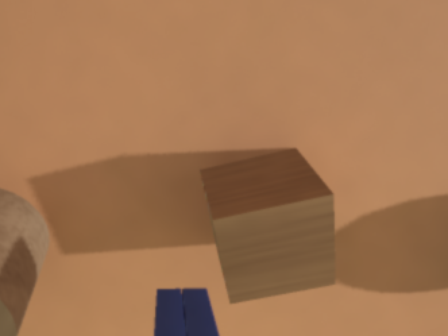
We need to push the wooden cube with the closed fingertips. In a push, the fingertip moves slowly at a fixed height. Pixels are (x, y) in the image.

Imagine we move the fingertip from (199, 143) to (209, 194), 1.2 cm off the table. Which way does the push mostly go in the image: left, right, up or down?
down

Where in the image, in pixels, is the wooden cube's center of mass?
(263, 223)

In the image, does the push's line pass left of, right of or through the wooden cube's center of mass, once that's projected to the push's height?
Left of it

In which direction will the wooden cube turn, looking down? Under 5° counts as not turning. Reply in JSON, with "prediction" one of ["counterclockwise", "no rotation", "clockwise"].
{"prediction": "counterclockwise"}
